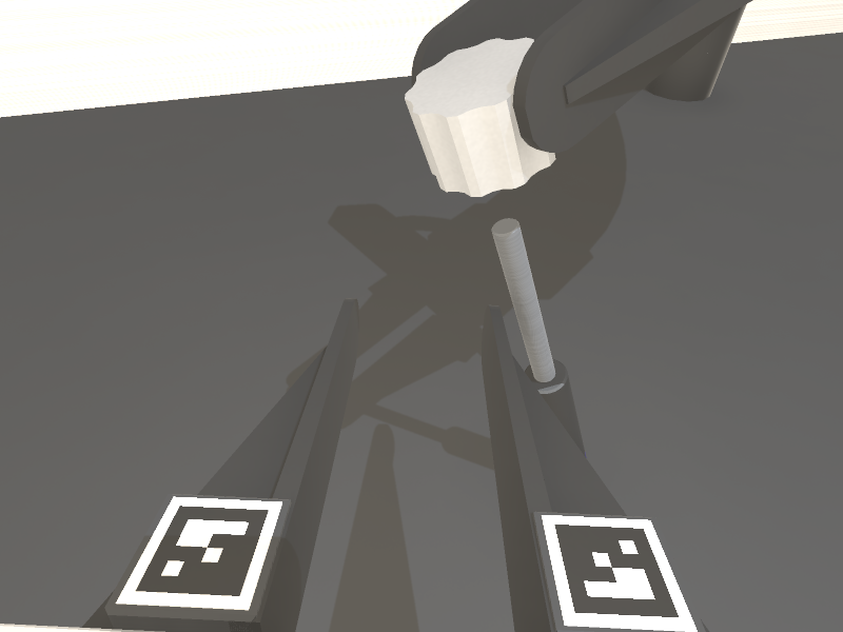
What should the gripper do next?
Swing the gripped item's back end 4 deg away from the camera, pivoting on its leading end. Move the gripped item 1.6 mm left and 7.1 mm away from the camera. Then push it straight on.
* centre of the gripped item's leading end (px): x=494, y=154
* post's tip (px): x=505, y=225
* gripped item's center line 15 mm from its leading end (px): x=474, y=77
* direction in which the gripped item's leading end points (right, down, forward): [0.32, 0.63, 0.71]
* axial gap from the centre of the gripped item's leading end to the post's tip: 21.3 mm
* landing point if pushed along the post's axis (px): x=517, y=242
